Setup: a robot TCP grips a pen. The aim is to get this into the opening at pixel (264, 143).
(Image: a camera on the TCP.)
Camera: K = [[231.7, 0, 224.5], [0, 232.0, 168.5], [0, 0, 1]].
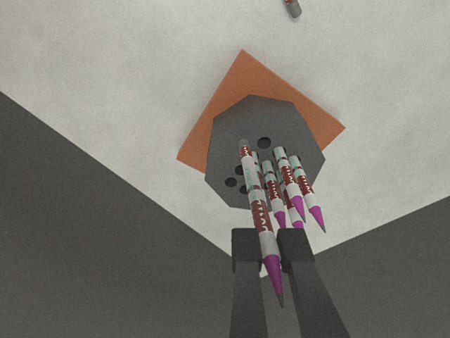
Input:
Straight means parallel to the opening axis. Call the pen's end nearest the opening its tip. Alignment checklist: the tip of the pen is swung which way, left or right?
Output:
left
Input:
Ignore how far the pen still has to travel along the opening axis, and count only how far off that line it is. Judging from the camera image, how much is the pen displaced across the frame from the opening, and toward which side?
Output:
14.5 mm toward the left
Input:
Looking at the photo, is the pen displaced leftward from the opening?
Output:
Yes
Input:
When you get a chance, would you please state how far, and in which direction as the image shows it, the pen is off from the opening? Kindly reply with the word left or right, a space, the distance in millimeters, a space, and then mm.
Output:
left 14.5 mm
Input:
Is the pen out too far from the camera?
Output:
No
